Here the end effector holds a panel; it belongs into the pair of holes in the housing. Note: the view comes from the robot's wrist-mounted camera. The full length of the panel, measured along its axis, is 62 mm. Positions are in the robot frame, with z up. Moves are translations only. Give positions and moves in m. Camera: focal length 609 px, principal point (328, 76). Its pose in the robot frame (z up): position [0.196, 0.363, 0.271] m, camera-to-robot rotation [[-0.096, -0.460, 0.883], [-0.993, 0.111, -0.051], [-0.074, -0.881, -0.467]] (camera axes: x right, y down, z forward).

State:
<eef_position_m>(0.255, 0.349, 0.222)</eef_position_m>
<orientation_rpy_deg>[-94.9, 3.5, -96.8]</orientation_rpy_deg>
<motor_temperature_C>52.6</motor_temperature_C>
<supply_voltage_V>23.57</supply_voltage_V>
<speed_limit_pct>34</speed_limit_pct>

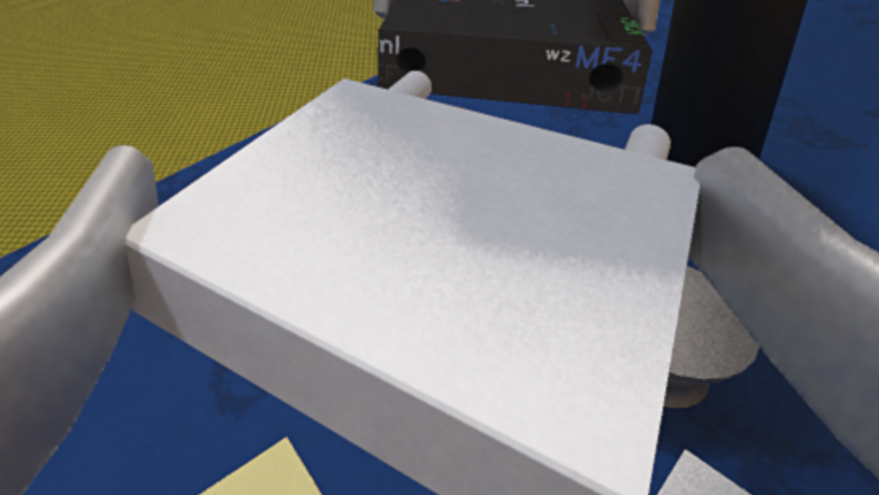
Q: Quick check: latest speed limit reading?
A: 34%
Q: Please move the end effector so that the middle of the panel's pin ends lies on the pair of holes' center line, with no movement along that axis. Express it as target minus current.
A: (0.001, 0.003, -0.003)
